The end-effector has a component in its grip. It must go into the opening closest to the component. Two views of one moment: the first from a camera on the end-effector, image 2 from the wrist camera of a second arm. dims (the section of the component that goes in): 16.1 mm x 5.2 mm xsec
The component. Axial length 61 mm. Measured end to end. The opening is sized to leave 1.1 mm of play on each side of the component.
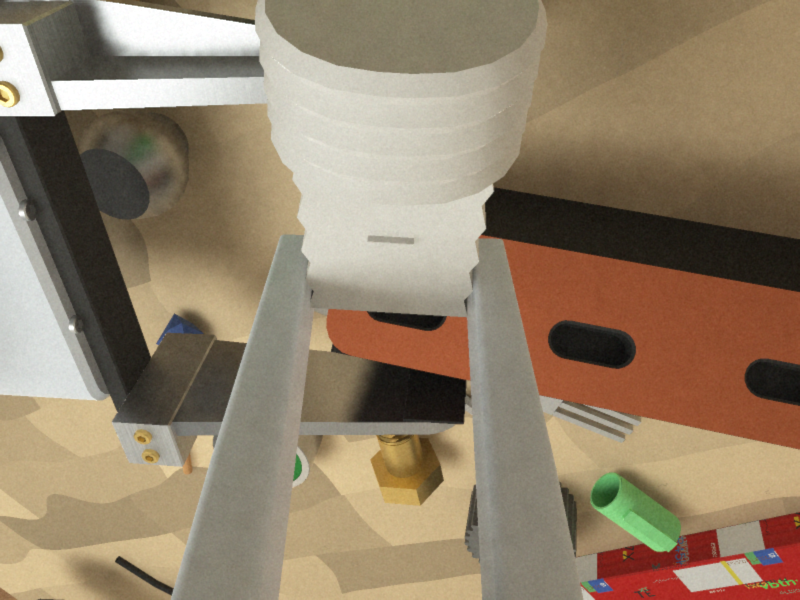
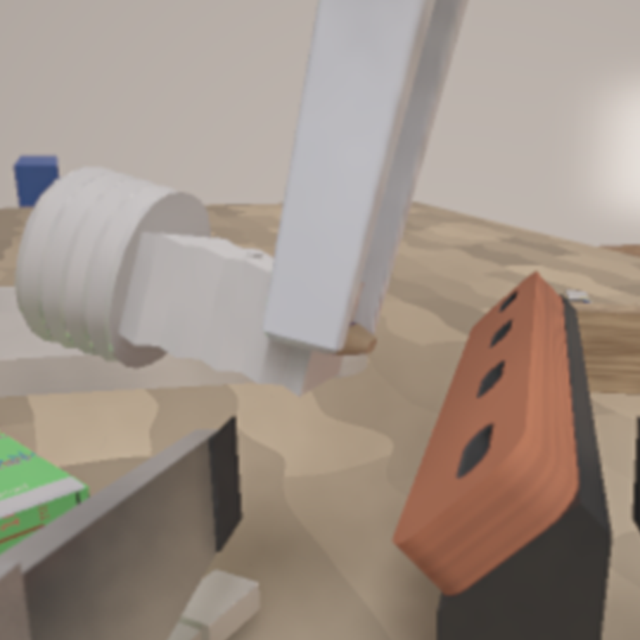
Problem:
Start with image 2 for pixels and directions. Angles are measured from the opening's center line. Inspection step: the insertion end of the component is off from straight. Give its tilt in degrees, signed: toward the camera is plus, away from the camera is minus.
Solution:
13.1°

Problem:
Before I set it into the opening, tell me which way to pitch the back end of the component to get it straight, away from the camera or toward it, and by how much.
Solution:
Toward the camera by 13.1°

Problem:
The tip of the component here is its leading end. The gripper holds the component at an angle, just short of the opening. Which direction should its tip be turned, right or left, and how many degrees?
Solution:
Left, 28.0 degrees

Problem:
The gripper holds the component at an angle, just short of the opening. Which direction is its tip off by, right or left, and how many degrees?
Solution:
Right, 28.0 degrees

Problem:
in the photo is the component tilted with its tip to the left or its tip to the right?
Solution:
right
